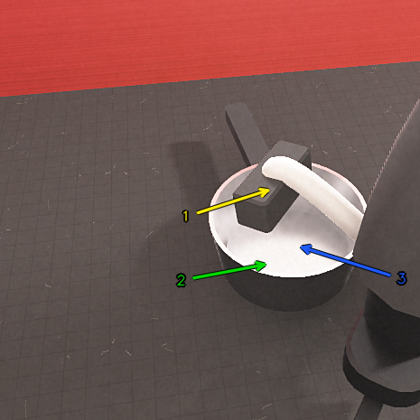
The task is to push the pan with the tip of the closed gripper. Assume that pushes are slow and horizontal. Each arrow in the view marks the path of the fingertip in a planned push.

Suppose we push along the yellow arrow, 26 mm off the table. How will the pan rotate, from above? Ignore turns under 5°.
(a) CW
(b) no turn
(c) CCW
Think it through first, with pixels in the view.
The push goes from (198, 212) to (267, 190).
In the view, it goes mostly right.
The center of mass is at (285, 235).
The push's line passes above the center of mass.
Pushing right, above the center of mass, turns it clockwise.
Answer: a
